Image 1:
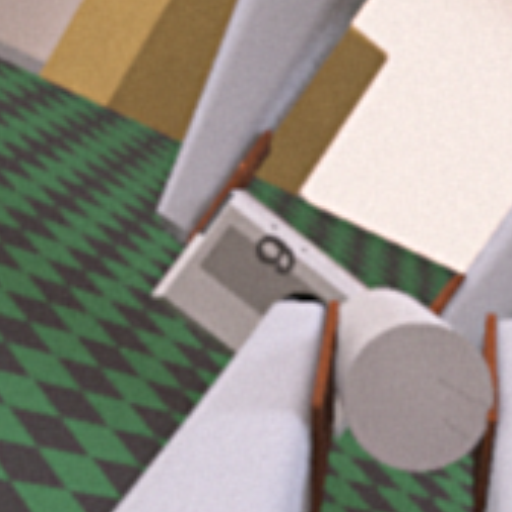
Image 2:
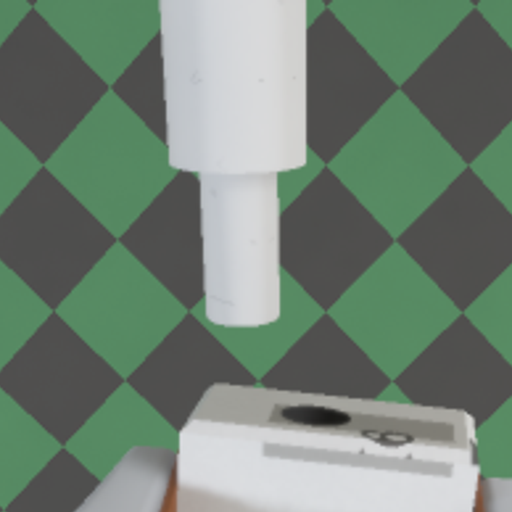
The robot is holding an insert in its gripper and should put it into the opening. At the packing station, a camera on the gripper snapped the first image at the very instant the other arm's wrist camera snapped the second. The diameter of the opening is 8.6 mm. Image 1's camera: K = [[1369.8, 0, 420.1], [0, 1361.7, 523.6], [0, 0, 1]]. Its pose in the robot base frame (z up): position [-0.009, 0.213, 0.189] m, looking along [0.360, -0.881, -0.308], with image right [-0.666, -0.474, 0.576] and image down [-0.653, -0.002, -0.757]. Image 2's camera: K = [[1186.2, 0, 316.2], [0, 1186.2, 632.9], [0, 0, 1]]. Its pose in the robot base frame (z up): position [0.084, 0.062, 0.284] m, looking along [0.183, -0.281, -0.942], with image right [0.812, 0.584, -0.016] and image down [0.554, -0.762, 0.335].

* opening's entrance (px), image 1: [301, 321]
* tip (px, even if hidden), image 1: [371, 333]
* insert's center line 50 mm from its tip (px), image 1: [406, 380]
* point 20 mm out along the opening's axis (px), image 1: [289, 334]
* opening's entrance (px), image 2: [315, 415]
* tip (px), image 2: [243, 316]
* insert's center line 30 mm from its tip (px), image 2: [233, 17]
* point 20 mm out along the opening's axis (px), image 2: [331, 245]
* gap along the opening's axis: 1.2 cm
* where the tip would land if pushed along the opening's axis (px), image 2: [236, 422]
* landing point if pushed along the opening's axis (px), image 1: [374, 325]
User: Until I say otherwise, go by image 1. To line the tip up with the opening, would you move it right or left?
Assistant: left
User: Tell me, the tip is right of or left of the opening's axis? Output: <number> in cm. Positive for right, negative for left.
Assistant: 1.1
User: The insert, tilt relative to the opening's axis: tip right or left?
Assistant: left
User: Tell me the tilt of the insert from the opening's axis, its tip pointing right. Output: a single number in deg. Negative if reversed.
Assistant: -6.2
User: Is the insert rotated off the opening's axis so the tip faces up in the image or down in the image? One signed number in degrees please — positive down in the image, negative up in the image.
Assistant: 0.0
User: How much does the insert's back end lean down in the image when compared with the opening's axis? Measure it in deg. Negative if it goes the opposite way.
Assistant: 0.0
